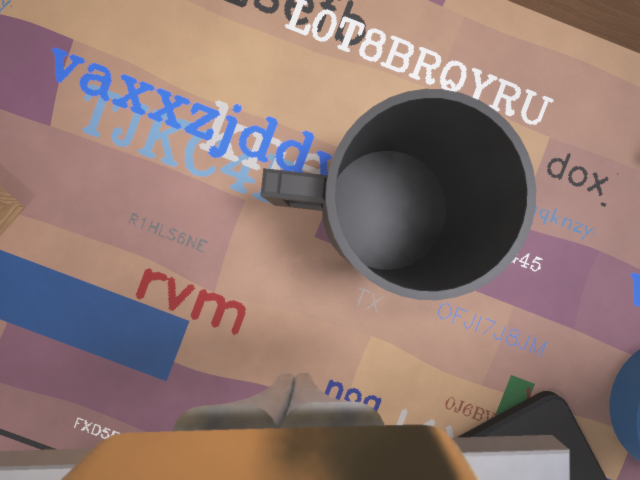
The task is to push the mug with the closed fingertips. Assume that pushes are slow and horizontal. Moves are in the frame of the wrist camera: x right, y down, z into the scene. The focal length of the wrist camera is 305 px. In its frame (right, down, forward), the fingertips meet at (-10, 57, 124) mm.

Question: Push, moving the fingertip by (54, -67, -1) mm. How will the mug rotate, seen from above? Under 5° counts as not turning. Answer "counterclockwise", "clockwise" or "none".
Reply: counterclockwise

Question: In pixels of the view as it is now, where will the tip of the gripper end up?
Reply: (429, 216)

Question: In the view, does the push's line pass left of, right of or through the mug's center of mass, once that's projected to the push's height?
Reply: Right of it

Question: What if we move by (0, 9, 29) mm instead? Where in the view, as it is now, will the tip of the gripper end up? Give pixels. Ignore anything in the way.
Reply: (299, 372)

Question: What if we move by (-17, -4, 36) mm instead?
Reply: (268, 341)
